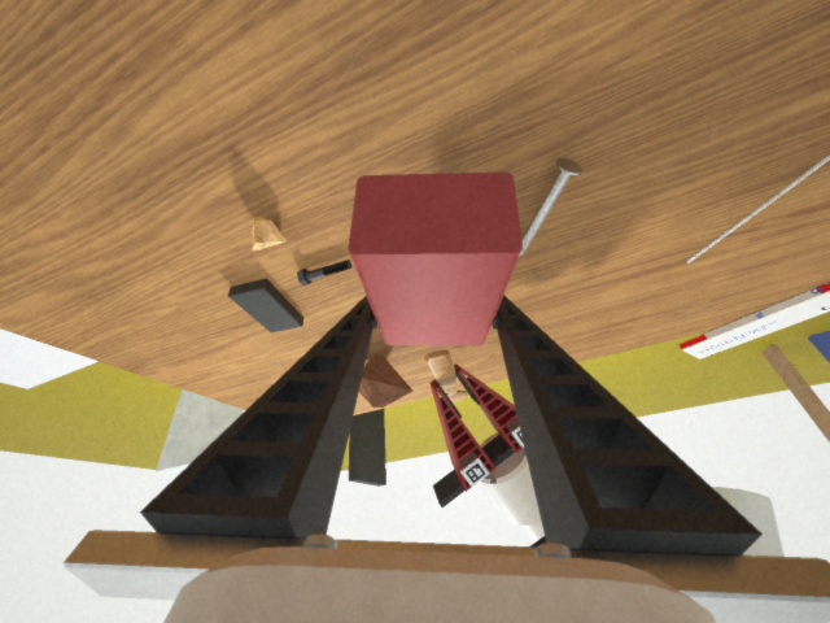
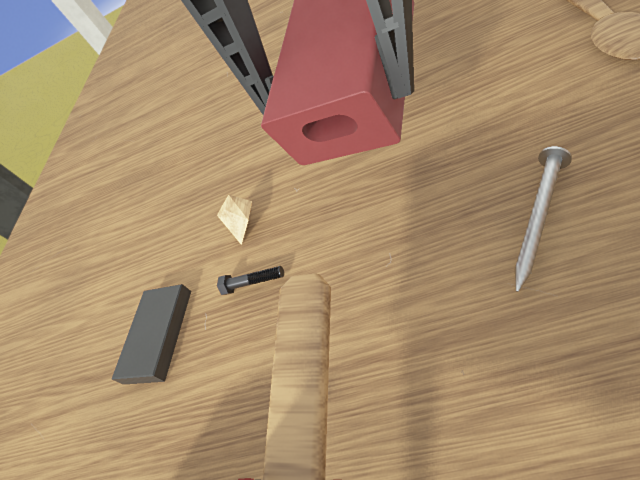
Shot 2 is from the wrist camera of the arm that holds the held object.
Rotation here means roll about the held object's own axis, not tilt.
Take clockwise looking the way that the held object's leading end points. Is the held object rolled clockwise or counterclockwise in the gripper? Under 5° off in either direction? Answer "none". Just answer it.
counterclockwise
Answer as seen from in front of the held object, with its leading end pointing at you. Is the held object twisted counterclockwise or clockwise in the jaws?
clockwise
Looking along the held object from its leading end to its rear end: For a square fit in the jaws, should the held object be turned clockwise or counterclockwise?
counterclockwise
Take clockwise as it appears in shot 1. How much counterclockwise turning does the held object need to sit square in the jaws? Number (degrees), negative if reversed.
+23
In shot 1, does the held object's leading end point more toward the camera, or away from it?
toward
